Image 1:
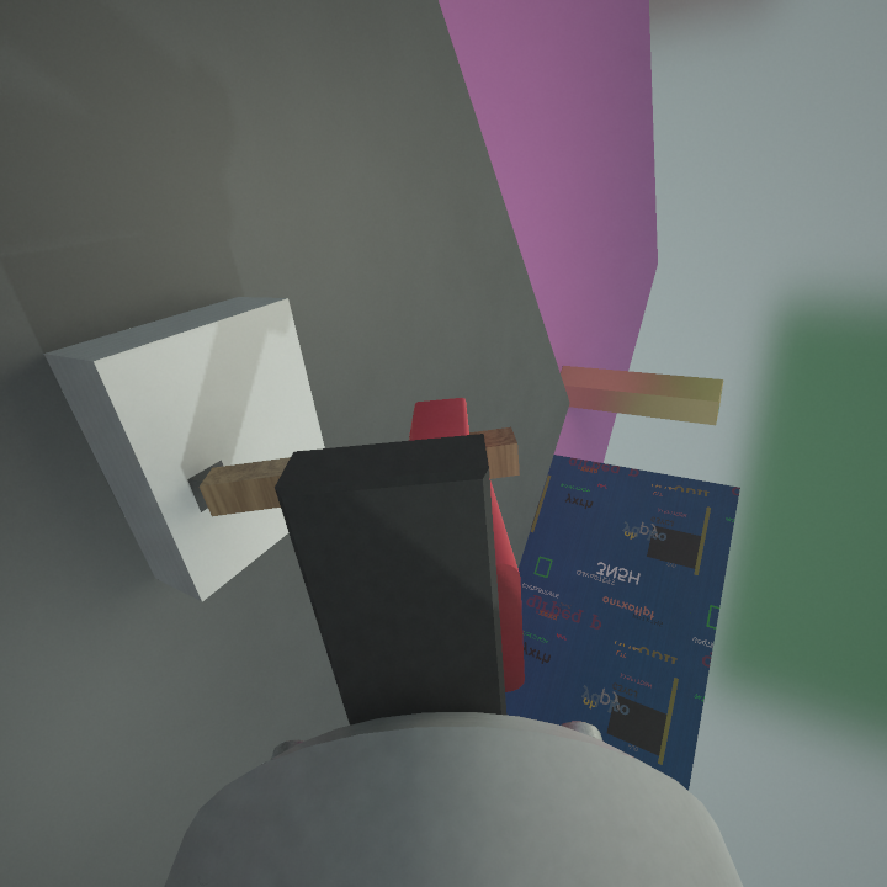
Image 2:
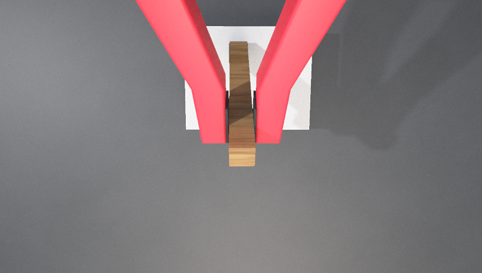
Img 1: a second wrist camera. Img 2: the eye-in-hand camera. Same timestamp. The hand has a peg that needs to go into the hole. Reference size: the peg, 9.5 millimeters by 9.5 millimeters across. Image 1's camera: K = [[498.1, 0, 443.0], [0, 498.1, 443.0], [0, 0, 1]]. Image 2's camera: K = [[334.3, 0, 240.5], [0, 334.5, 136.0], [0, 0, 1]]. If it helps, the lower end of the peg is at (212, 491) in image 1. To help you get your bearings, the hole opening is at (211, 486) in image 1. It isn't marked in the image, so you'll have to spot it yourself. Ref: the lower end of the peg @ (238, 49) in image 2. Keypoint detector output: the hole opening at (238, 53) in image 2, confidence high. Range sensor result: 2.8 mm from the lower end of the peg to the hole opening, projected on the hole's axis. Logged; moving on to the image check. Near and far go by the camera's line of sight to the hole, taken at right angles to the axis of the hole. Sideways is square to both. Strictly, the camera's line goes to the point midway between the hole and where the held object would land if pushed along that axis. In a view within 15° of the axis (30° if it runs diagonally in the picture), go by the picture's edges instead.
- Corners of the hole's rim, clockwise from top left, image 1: (187, 479), (221, 459), (233, 492), (200, 512)
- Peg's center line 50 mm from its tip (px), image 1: (397, 466)
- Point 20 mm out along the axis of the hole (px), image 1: (261, 502)
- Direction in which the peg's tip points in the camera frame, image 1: [-0.99, 0.13, 0.01]
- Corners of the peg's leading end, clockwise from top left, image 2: (229, 41), (247, 41), (247, 57), (229, 57)
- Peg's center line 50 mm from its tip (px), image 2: (240, 104)
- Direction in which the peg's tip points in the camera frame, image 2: [-0.02, -0.67, 0.74]
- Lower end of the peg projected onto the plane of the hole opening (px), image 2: (238, 49)
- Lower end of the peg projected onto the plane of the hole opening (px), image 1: (205, 489)
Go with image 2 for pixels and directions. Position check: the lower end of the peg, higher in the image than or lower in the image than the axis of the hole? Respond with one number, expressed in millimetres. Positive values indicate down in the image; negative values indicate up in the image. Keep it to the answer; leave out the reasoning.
-1.9
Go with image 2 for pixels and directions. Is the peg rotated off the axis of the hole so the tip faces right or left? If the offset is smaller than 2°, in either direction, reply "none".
none
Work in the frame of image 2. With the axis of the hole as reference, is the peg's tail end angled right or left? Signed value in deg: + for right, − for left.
1
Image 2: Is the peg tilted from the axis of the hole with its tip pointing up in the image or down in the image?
Up
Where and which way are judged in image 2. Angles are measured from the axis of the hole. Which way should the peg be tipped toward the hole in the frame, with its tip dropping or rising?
dropping
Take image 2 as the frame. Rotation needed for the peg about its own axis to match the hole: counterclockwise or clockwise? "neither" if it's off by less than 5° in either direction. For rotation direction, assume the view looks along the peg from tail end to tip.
neither
